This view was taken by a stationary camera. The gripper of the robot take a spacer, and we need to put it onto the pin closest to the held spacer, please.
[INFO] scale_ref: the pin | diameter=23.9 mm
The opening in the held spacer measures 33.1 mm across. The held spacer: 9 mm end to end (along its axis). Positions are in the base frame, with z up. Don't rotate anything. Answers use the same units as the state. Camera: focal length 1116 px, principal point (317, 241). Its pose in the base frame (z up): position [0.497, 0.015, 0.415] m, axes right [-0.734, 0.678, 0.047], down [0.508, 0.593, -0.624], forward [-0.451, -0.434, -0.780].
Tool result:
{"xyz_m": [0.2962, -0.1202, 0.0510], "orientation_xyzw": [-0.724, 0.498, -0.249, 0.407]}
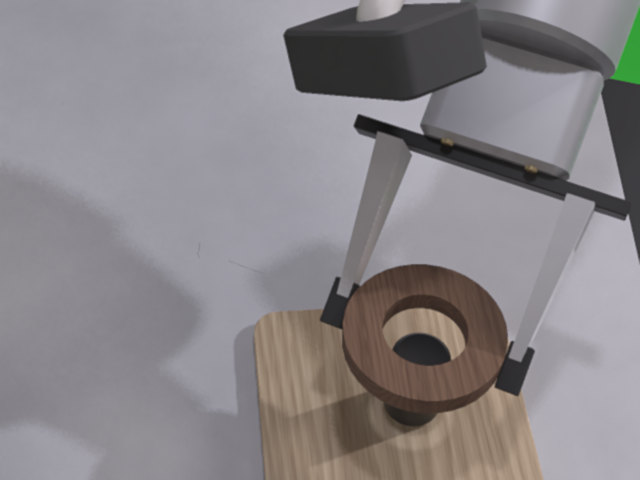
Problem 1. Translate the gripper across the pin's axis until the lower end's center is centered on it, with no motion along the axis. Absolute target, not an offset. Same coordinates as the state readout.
[0.2951, -0.1202, 0.0510]
